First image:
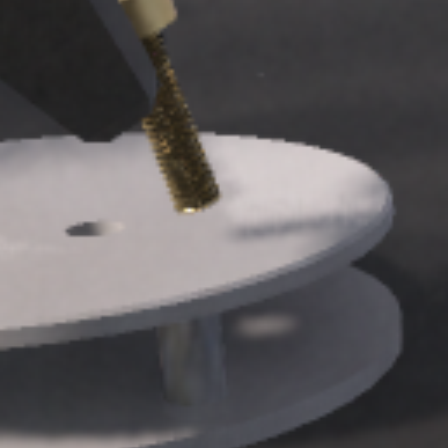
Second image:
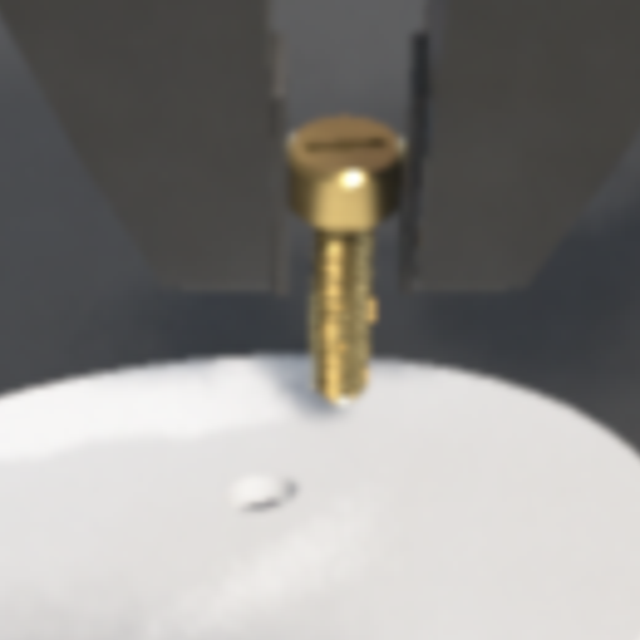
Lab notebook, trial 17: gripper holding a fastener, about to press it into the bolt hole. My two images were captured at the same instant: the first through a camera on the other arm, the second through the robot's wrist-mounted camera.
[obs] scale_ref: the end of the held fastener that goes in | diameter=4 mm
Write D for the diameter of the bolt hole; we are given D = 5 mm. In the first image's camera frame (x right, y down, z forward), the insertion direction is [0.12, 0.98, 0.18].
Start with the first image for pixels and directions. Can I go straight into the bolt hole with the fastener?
Not yet. Swing the fastener's top 15° right and 5° away from the camera, pivoting on its tip. Move the fastener 0.0086 m left and 0.0068 m away from the camera. Then slide it straight in.
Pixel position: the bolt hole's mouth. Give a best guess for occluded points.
(94, 228)
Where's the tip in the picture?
(199, 203)
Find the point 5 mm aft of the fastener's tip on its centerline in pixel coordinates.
(177, 147)
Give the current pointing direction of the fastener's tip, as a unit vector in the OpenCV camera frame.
[0.38, 0.90, 0.23]
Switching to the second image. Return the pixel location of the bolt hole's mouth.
(260, 492)
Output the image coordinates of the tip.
(340, 385)
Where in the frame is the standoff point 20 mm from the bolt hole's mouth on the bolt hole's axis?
(219, 202)
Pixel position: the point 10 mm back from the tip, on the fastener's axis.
(343, 265)
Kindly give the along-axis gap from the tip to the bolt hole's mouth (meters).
0.0030
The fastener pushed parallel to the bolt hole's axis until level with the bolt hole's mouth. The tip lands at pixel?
(345, 425)
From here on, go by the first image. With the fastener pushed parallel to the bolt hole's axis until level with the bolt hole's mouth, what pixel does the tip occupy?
(202, 240)
